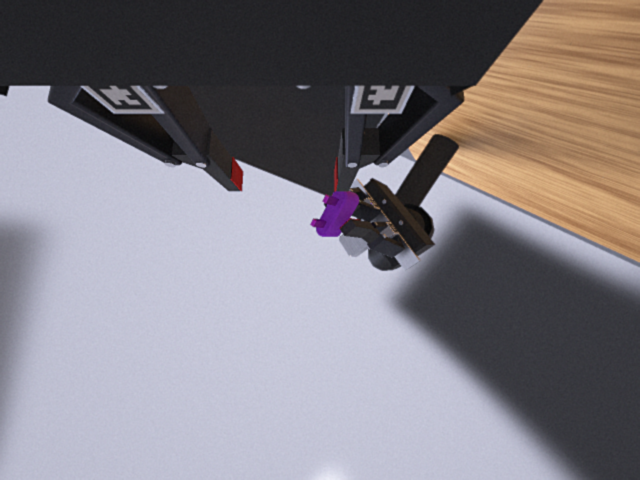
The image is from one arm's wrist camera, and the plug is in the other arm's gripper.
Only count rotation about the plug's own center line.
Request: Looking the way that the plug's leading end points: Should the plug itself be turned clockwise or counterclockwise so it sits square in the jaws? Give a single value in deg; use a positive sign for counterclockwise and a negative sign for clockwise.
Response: +19
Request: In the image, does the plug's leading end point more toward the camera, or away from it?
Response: Toward
